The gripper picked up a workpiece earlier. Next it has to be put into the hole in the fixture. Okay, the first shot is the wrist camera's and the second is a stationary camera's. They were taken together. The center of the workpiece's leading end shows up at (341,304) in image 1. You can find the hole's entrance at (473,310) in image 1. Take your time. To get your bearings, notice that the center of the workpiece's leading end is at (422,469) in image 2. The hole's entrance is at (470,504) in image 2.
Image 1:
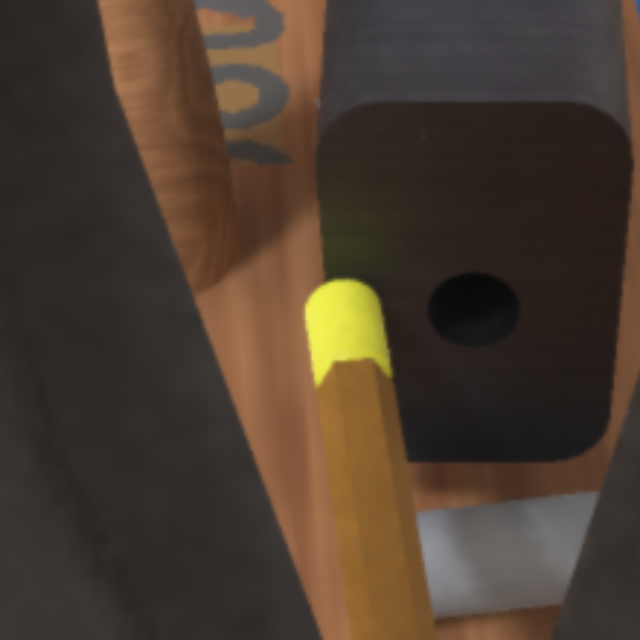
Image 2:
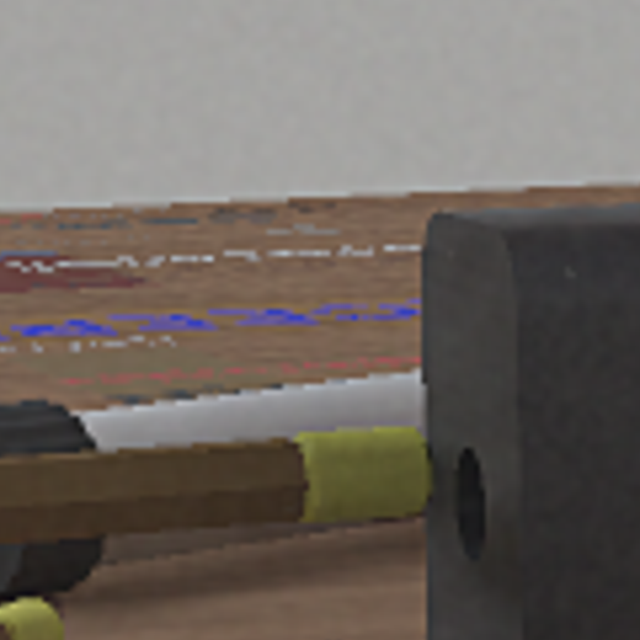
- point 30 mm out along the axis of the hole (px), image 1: (474,531)
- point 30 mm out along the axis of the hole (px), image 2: (107,524)
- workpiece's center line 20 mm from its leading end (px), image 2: (198,486)
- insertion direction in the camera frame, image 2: [0.96, -0.05, 0.26]
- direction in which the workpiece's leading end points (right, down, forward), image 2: [0.92, -0.06, 0.39]
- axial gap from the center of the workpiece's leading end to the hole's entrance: 0.5 mm
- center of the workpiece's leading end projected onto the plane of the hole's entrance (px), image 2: (429,469)
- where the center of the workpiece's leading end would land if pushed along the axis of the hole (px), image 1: (342,300)

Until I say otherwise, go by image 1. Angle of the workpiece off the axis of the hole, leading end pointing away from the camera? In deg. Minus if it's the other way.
0

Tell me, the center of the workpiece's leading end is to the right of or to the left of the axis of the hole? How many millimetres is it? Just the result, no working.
13.3 mm left

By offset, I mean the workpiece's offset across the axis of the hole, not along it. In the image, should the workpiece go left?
No

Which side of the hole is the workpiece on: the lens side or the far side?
the lens side

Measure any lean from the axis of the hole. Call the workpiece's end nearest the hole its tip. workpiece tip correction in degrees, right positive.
8

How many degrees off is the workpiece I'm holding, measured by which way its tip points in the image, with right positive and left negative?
-8°

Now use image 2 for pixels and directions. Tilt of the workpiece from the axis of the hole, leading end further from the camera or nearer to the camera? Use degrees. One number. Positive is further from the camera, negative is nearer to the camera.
8

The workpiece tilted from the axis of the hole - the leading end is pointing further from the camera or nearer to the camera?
further

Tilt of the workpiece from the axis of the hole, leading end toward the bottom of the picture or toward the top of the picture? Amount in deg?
1 degree up

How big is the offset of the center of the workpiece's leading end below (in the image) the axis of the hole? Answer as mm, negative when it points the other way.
-3.1

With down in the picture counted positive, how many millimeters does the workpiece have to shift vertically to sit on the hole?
3.1 mm
